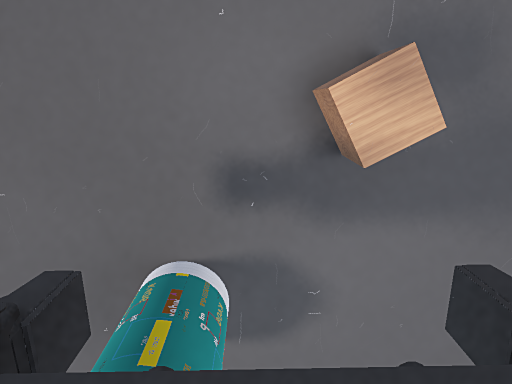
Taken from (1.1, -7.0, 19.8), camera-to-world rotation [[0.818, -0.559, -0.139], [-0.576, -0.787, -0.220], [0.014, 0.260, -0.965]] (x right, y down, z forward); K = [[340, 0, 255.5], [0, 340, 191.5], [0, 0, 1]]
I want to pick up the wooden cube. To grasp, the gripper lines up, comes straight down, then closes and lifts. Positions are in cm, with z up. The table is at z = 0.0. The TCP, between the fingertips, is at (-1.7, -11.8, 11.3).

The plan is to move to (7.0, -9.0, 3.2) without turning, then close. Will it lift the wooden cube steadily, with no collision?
No

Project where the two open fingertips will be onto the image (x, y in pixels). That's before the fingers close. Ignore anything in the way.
(268, 61) and (491, 60)
